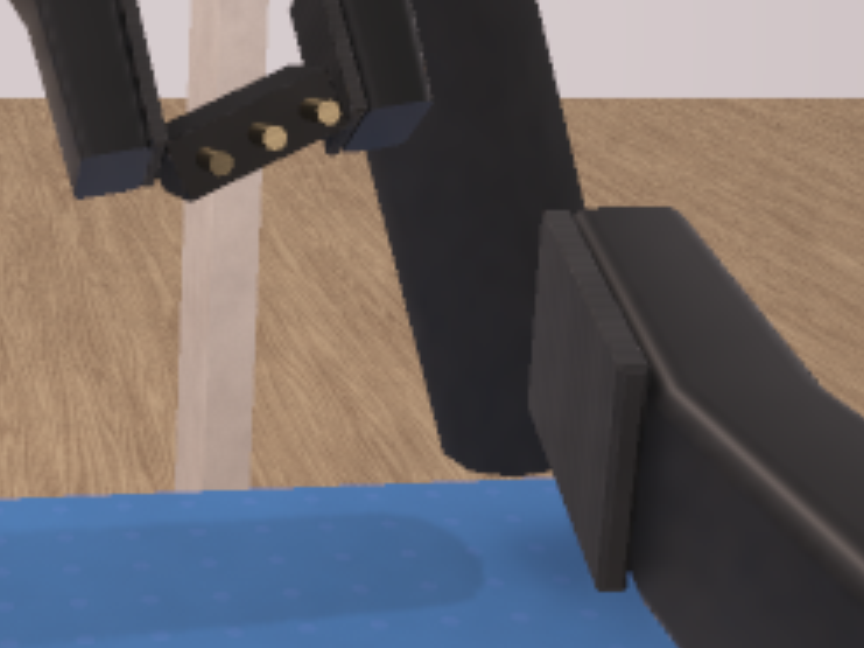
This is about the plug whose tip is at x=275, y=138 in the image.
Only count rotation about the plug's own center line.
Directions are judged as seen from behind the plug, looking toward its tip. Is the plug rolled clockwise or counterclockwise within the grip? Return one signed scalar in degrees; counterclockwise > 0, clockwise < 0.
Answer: -15.7

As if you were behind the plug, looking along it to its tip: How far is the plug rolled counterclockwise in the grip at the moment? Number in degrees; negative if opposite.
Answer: -15.7

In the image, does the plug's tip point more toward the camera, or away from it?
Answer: Toward
